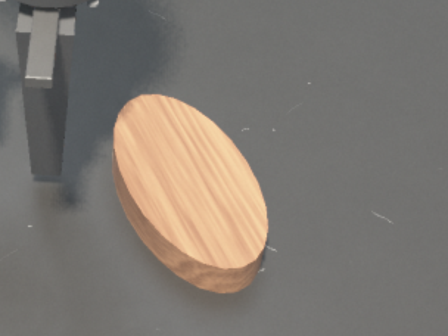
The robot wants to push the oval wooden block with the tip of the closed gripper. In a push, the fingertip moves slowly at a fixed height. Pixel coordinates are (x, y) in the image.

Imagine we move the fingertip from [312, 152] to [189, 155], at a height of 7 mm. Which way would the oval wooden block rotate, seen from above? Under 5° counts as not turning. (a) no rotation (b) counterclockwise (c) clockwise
b
